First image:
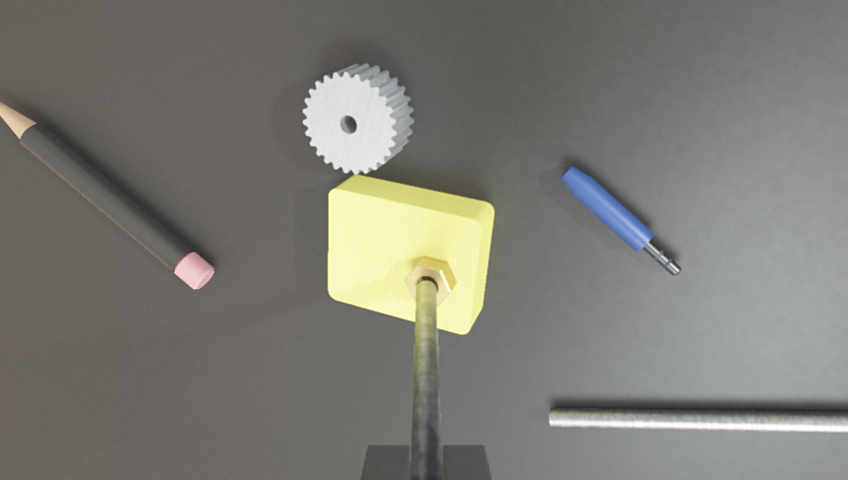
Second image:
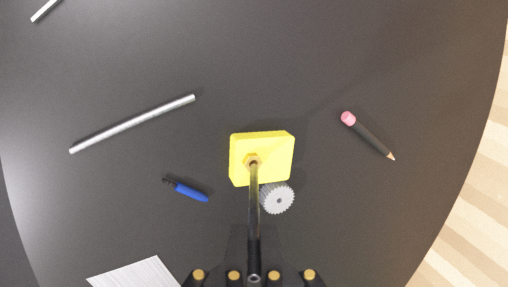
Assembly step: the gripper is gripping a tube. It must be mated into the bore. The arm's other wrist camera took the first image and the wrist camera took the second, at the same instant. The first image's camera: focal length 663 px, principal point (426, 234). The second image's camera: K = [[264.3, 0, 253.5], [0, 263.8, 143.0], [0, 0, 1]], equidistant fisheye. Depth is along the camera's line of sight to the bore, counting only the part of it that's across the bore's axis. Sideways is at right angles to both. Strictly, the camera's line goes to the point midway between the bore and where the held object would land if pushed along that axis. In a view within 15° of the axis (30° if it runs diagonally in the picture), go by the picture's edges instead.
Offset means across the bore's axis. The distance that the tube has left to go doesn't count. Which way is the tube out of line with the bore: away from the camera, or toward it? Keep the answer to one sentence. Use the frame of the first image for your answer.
It is out of line toward the camera.

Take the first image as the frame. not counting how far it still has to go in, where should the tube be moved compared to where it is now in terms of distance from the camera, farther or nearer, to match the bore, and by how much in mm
farther, 1.2 mm

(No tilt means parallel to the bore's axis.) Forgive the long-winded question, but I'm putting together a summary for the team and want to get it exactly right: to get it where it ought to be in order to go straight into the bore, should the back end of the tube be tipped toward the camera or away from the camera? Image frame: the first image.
Away

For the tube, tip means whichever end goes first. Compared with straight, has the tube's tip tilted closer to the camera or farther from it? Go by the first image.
Farther from the camera.

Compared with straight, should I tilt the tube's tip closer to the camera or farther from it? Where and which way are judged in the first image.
Closer to the camera.

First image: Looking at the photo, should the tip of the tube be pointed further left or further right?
It should be pointed further right.

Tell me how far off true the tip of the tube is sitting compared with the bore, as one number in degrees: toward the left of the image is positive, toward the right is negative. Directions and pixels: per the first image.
17°
